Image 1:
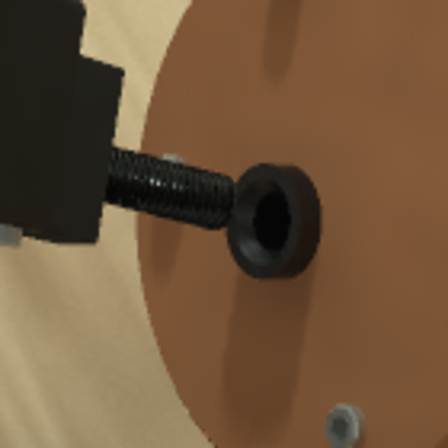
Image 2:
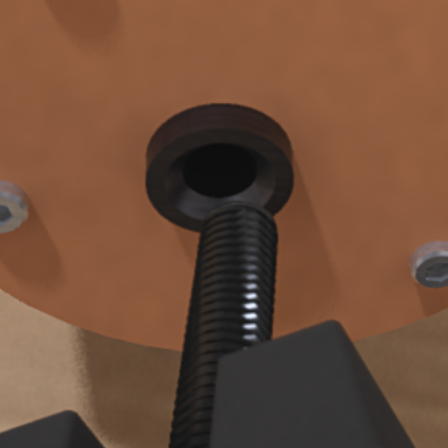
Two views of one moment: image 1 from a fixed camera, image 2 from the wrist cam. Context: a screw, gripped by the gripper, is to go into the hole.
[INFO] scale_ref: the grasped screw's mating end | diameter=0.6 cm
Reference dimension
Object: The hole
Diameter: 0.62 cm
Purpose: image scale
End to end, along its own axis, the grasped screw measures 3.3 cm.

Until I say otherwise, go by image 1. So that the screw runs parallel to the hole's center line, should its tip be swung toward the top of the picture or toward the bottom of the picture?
up
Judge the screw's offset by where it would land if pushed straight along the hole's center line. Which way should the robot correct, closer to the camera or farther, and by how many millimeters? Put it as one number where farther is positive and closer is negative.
+2 mm
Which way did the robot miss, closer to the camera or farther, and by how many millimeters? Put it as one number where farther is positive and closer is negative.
-2 mm
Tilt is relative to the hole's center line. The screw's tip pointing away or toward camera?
toward
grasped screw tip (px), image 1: (221, 203)
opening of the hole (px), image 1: (262, 221)
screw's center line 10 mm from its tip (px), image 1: (145, 183)
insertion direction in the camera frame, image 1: [0.76, -0.02, 0.65]
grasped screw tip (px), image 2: (239, 229)
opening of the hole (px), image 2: (220, 183)
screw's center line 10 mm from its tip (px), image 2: (230, 321)
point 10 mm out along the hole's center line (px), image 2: (222, 276)
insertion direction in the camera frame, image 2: [-0.11, -0.62, 0.77]
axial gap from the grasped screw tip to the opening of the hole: 8 mm
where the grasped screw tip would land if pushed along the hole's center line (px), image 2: (236, 160)
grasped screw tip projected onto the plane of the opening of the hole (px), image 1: (277, 205)
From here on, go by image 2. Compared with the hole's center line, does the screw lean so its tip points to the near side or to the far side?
far side
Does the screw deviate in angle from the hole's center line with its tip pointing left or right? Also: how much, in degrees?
right, 5.5°
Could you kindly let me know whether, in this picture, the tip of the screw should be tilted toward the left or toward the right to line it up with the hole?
The tip should be tilted toward the left.
